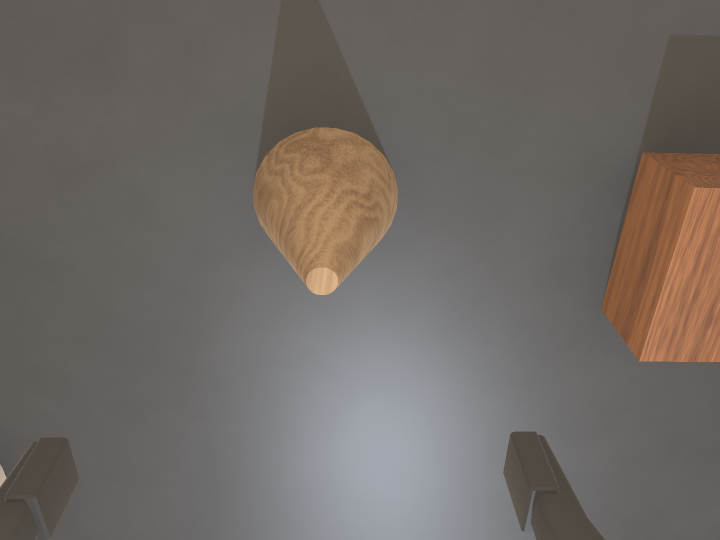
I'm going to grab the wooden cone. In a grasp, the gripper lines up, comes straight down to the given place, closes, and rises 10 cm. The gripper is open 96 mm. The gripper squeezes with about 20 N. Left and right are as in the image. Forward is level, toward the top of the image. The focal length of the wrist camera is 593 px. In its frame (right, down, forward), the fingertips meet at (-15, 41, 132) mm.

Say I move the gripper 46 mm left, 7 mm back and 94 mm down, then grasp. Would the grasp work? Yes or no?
No

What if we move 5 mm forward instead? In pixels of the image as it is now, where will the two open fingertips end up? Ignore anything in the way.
(68, 439) and (508, 434)
